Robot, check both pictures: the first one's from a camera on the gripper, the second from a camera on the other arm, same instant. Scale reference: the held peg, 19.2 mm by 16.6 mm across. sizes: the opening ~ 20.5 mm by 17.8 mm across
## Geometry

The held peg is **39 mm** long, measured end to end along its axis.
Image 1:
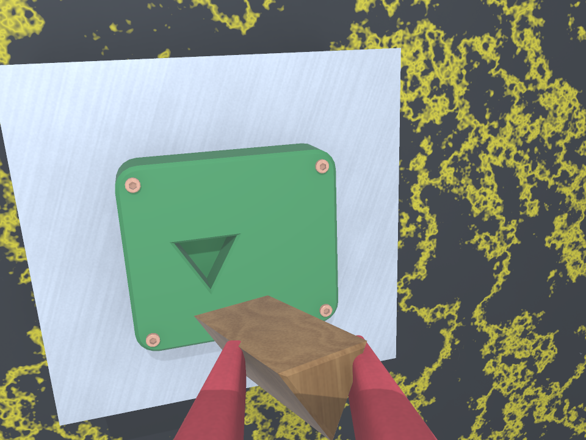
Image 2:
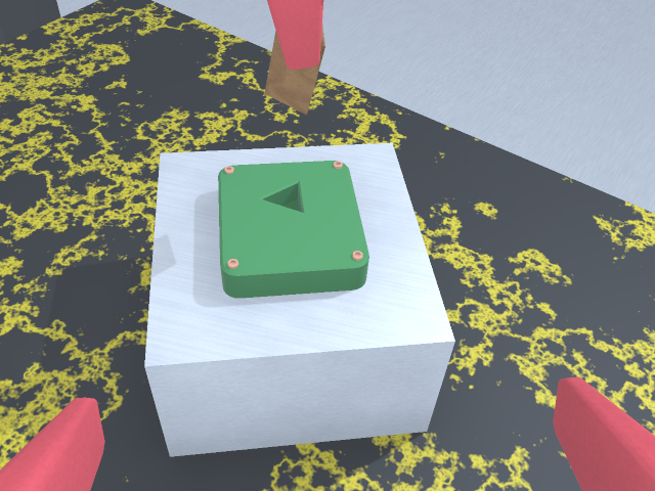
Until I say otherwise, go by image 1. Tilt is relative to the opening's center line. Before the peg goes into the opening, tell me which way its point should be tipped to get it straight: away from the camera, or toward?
Toward
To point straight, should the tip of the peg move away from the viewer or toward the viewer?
toward
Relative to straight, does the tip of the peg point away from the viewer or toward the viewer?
away
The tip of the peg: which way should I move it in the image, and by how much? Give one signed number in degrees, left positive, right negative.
-17°
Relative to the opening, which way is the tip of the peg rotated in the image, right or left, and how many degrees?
Left, 17 degrees
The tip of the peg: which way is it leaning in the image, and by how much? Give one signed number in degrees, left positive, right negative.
17°
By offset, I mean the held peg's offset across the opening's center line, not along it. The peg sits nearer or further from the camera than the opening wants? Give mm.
Nearer, 2 mm.
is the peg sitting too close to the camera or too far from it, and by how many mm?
too close to the camera, 2 mm
